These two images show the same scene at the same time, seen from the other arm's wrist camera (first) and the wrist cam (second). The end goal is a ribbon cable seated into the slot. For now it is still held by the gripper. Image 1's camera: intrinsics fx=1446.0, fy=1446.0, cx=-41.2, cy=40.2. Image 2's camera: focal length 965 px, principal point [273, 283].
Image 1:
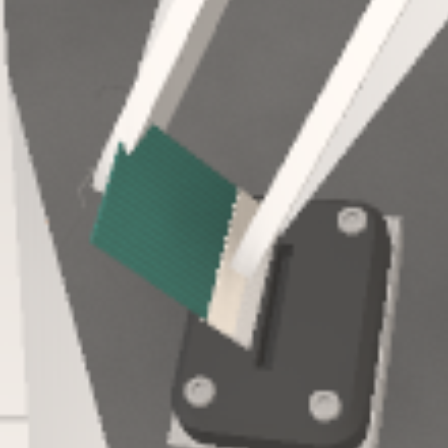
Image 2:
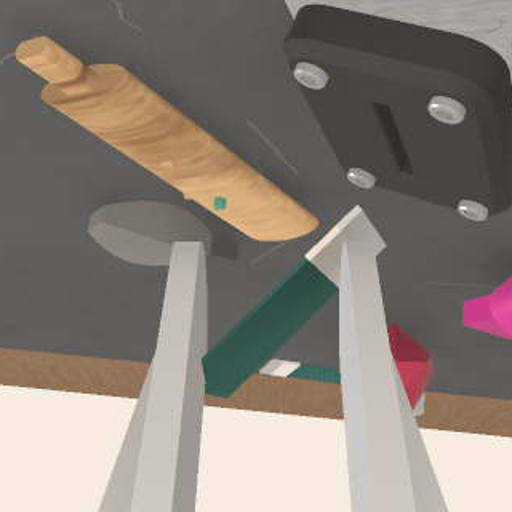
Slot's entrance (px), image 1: [274, 303]
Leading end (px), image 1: [262, 281]
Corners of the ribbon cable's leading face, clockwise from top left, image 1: [274, 218], [279, 218], [249, 347], [244, 347]
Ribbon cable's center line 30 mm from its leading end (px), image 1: [135, 190]
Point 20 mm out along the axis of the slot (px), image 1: [250, 236]
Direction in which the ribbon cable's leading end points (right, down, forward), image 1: [0.71, 0.52, 0.47]
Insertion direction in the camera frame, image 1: [0.34, 0.64, 0.69]
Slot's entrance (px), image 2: [394, 142]
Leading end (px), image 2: [372, 226]
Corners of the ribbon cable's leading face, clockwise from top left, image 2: [357, 204], [362, 209], [386, 245], [382, 241]
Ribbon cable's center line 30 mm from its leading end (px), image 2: [227, 367]
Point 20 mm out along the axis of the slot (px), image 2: [342, 264]
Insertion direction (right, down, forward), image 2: [0.40, -0.90, 0.19]
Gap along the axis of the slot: 12.3 mm
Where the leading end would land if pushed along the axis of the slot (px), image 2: [404, 153]
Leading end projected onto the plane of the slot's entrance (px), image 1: [277, 321]

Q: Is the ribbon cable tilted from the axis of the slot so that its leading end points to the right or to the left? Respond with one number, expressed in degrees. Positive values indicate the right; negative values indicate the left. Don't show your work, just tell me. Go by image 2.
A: 22.8

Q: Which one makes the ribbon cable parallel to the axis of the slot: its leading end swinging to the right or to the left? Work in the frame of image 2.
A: Left

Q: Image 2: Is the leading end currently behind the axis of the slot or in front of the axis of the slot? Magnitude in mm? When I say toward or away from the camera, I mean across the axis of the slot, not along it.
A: Behind, 2.8 mm

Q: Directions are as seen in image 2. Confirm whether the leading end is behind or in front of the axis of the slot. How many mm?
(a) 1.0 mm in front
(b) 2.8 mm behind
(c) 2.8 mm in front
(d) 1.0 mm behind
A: b

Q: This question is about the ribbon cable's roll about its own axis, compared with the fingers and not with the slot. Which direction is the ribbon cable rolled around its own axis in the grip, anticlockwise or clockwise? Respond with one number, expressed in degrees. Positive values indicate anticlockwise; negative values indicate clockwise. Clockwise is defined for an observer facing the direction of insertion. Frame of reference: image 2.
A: 22.2

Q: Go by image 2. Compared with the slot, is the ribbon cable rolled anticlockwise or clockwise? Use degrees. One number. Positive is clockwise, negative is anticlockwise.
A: 5.7

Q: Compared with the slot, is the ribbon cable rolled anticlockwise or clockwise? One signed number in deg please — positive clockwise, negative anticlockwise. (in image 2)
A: 5.7

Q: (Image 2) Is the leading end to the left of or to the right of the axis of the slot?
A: Right

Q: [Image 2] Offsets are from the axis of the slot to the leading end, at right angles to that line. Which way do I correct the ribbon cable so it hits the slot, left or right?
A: left

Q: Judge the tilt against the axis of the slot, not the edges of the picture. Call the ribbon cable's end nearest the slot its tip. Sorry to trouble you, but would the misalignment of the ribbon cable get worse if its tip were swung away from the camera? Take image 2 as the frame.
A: No
